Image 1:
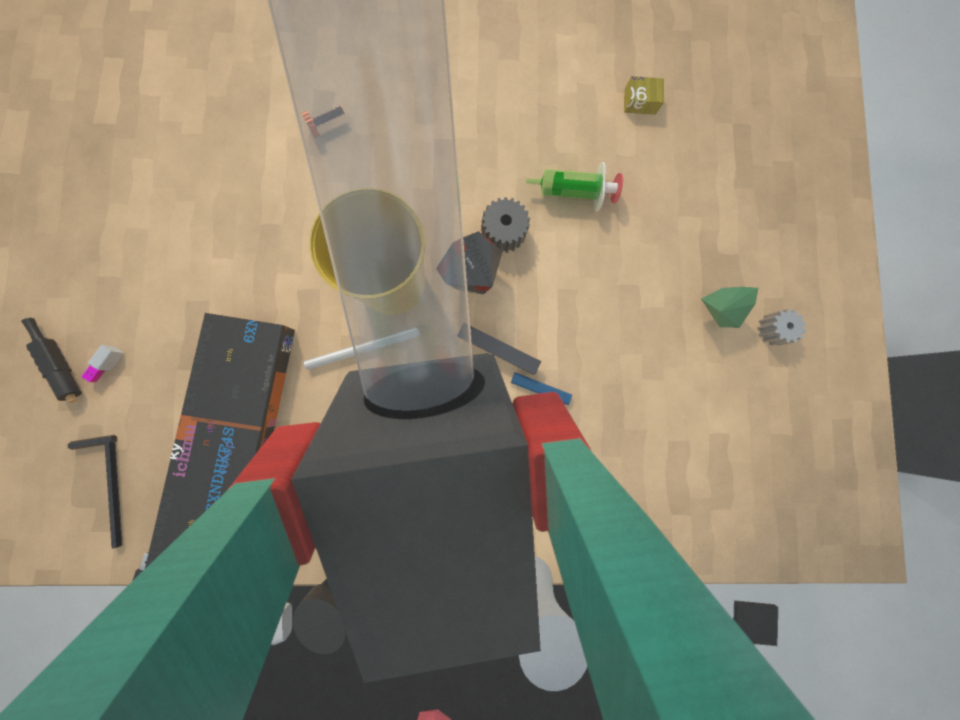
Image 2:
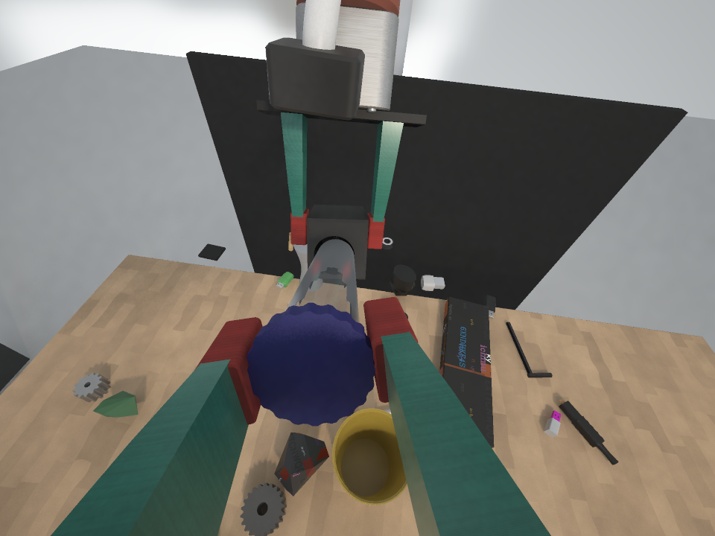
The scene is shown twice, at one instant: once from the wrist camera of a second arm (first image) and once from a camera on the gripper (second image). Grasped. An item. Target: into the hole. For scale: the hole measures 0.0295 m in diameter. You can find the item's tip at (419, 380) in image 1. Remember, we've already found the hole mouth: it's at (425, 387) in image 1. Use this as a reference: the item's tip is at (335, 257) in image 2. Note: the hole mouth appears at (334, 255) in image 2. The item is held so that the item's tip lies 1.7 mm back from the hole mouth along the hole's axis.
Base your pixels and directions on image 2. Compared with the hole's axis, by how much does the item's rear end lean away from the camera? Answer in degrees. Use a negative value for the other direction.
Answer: -7
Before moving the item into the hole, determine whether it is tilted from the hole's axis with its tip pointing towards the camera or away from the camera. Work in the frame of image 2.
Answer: away
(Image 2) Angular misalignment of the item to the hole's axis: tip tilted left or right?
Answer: right
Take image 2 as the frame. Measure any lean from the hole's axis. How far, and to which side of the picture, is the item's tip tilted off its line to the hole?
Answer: 2° to the right
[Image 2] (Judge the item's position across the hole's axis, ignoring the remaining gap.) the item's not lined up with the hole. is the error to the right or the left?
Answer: to the right
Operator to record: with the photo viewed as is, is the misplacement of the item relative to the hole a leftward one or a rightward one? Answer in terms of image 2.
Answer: Rightward
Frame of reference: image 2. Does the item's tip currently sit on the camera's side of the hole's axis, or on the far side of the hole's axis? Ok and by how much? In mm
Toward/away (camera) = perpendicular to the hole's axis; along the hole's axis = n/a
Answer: far side, 0.5 mm
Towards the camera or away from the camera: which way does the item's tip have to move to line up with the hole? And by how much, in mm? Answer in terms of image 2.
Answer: towards, 0.5 mm
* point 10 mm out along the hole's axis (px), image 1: (418, 349)
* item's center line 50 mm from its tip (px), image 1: (382, 146)
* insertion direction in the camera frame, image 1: [0.10, 0.92, 0.38]
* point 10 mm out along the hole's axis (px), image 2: (333, 260)
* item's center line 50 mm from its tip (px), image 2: (331, 276)
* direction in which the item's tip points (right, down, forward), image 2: [-0.03, -0.25, 0.97]
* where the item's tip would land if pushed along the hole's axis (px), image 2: (335, 256)
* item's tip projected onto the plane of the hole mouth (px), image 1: (420, 386)
